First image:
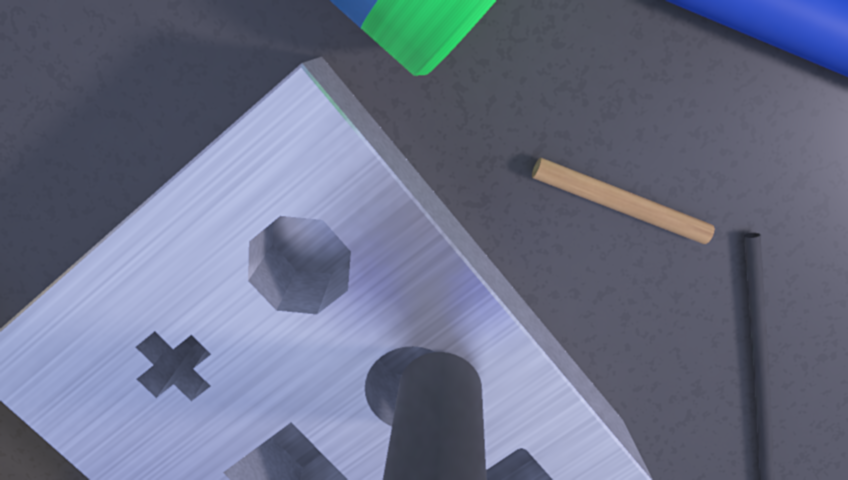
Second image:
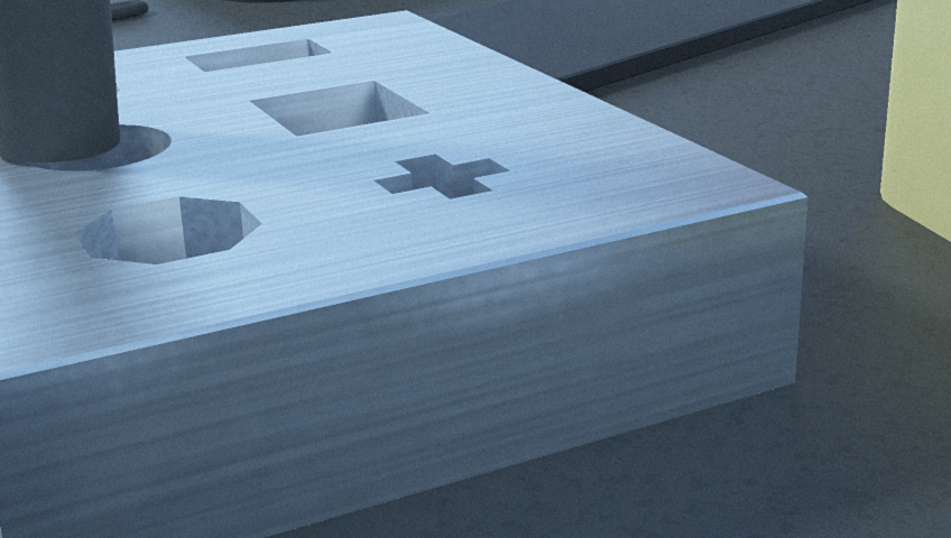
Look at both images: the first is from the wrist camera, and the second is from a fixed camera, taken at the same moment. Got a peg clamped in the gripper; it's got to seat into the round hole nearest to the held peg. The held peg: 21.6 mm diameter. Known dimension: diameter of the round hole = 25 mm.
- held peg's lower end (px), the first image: (440, 389)
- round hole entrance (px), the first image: (412, 389)
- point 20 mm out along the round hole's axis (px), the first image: (411, 433)
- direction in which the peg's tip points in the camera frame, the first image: [0.07, -0.32, 0.95]
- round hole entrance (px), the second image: (97, 146)
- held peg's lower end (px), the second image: (55, 141)
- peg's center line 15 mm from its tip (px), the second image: (47, 55)
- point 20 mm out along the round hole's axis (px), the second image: (81, 31)
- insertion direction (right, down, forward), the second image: [0.03, 0.92, 0.39]
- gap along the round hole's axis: 0.8 mm
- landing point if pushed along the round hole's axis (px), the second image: (55, 146)
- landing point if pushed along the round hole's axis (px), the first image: (440, 387)

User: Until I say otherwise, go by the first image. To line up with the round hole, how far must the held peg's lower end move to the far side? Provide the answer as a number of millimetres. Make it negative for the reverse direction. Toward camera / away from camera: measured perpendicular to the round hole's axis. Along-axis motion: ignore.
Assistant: 0.5

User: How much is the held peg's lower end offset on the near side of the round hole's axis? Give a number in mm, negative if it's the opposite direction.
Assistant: 0.5

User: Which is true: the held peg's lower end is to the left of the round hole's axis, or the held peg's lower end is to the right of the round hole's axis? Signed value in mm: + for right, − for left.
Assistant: 7.3

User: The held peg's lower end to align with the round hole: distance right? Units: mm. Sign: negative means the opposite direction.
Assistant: -7.3

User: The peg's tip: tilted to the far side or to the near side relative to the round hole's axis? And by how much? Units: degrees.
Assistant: 1° to the near side

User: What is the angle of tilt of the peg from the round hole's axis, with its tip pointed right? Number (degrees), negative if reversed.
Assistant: 3

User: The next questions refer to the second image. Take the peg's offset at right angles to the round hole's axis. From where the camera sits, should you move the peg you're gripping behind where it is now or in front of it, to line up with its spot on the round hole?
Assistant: In front
